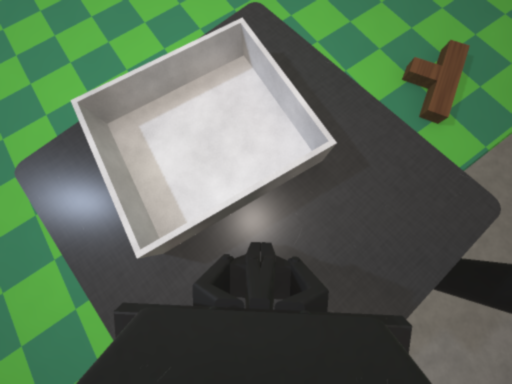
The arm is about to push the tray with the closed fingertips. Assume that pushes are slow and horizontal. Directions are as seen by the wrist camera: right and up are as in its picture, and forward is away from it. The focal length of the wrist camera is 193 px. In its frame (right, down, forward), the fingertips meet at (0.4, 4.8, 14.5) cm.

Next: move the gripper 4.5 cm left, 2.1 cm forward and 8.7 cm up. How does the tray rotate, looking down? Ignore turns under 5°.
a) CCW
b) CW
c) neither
c

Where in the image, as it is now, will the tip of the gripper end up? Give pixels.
(208, 146)

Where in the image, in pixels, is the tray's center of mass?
(205, 136)

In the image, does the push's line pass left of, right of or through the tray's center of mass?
Through it
